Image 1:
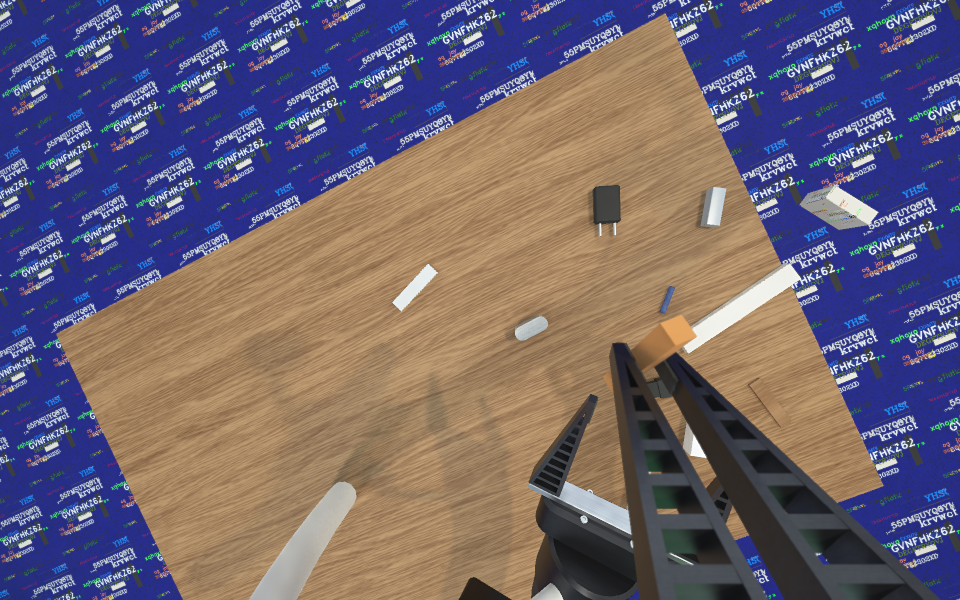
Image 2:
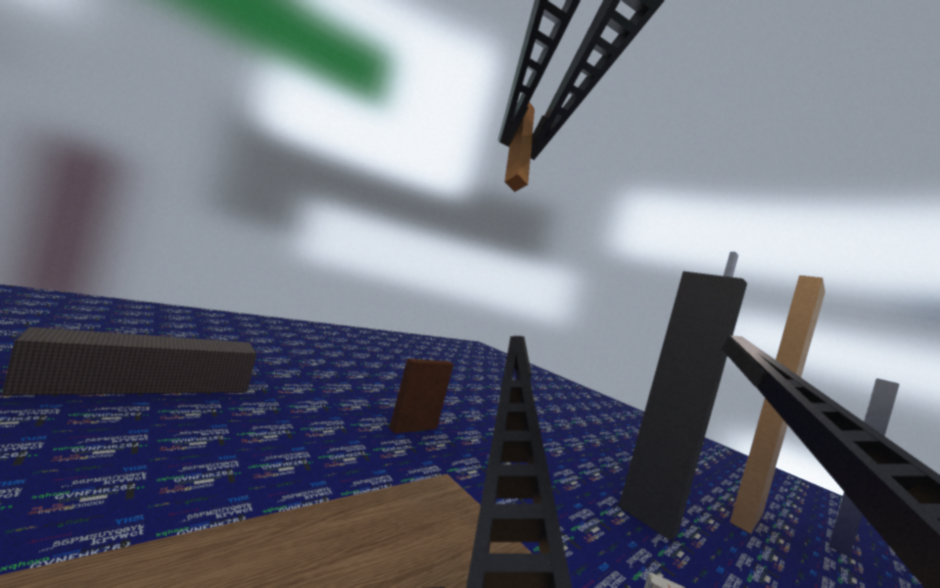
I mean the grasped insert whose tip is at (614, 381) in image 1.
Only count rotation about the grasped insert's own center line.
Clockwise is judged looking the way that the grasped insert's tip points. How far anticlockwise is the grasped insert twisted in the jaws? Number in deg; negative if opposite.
22

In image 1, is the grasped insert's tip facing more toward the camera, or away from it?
away

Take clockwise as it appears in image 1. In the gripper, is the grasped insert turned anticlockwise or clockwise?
anticlockwise

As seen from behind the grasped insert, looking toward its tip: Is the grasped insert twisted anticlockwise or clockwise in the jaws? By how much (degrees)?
22° anticlockwise

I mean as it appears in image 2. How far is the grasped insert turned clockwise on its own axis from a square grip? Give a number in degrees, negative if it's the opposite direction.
22
